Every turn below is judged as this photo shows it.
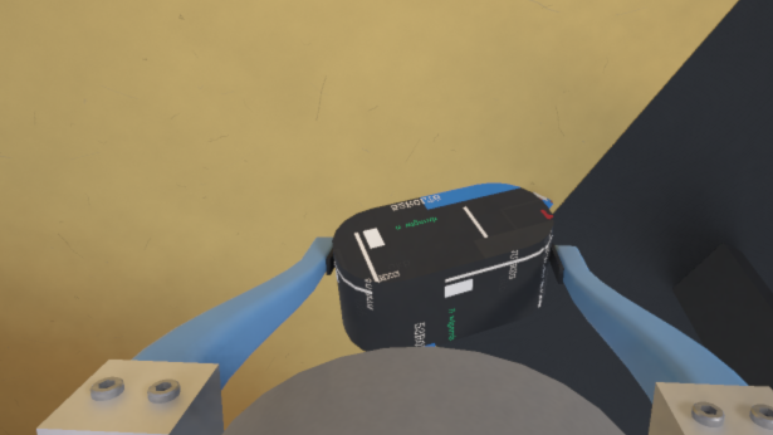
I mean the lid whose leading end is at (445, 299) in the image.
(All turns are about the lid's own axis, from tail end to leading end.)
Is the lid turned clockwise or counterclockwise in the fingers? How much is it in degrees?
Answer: 24° counterclockwise
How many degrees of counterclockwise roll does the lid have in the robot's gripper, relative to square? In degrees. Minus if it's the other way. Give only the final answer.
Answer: 24
